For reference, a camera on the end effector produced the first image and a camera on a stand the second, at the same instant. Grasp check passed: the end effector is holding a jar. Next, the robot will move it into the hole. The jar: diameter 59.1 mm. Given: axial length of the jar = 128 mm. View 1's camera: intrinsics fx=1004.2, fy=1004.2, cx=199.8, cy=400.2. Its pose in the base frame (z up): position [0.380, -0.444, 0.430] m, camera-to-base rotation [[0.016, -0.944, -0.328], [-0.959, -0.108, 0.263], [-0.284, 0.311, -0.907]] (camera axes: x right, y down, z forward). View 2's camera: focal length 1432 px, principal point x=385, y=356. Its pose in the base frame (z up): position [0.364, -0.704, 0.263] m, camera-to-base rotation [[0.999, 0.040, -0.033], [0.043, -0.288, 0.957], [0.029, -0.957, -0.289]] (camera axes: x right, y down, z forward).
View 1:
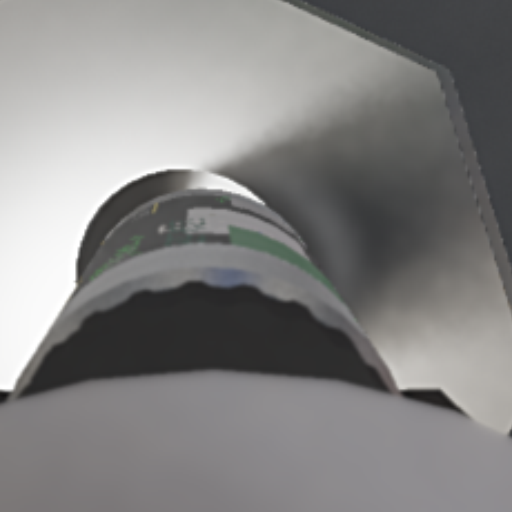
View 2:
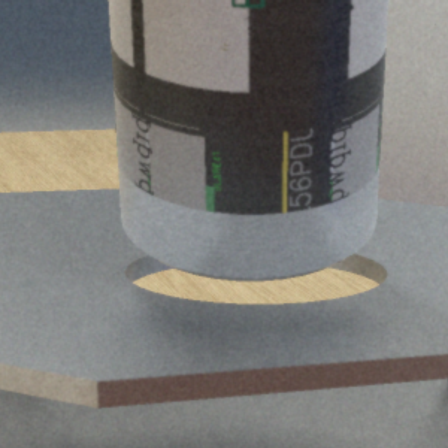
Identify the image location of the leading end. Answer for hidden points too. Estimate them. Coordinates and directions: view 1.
x=203, y=307

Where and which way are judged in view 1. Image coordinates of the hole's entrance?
x=184, y=290

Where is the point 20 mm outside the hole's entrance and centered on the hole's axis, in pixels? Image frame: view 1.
x=160, y=308

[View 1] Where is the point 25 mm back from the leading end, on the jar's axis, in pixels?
x=203, y=330

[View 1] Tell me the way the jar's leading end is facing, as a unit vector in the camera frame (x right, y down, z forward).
[0.00, -0.29, 0.96]

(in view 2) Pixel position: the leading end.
x=249, y=221

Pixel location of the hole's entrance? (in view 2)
x=257, y=270

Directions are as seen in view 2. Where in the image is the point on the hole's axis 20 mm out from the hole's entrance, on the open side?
x=257, y=189

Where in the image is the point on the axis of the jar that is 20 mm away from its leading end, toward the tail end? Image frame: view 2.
x=249, y=143

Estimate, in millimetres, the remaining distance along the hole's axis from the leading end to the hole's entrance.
13.9 mm

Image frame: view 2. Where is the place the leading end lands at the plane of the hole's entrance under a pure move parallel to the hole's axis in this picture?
x=249, y=279

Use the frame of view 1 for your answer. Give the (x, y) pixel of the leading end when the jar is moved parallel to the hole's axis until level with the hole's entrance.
x=217, y=295

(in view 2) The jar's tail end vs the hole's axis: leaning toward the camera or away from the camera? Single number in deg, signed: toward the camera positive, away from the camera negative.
17

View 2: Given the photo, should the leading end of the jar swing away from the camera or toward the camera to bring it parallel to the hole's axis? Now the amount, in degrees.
17 deg toward

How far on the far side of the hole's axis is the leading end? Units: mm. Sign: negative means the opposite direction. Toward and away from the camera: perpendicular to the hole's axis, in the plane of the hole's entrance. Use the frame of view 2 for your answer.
-9.0

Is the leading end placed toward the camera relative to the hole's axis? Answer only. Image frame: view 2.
Yes

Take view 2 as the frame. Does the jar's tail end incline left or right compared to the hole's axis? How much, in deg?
0 deg
